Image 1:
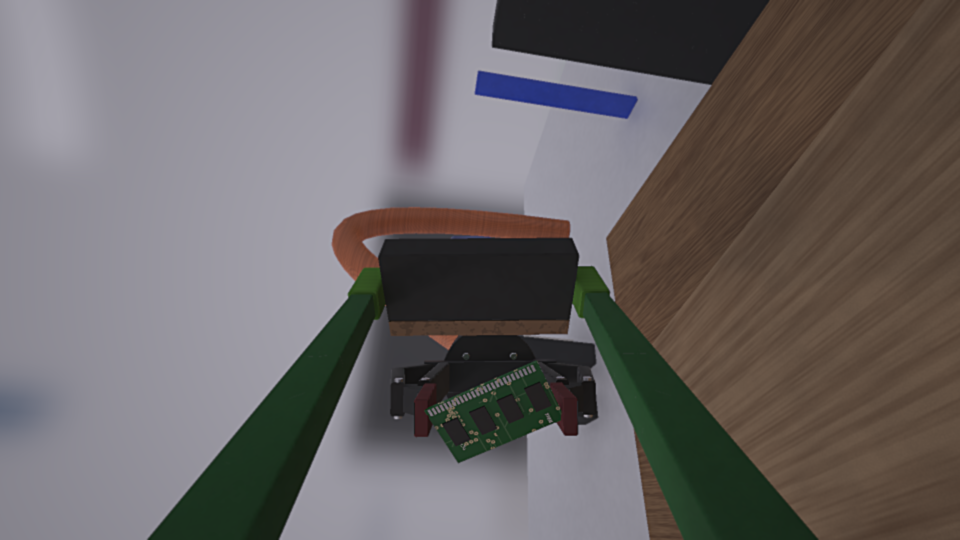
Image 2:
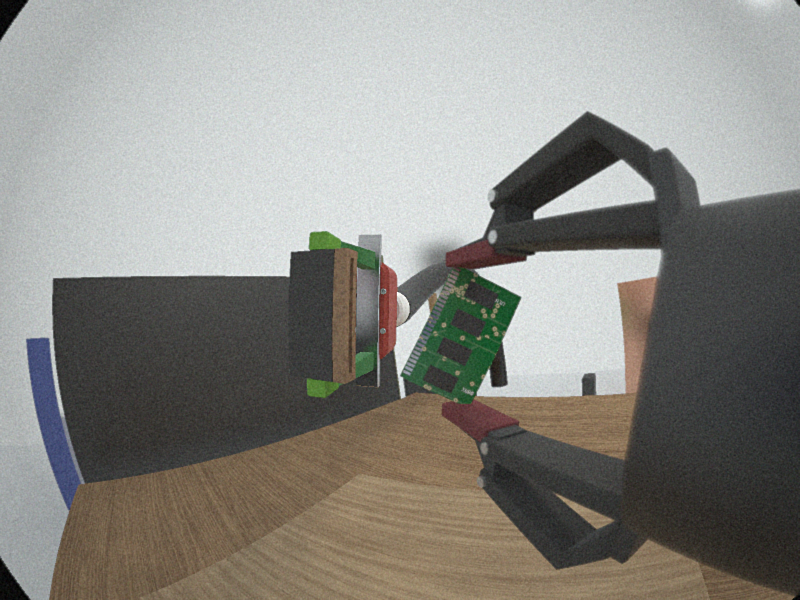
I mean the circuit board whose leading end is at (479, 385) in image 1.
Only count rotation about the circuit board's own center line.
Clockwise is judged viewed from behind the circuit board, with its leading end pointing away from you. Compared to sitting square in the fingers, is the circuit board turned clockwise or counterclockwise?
clockwise
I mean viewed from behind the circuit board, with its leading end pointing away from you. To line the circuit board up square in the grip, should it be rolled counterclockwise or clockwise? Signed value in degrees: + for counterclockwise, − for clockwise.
4
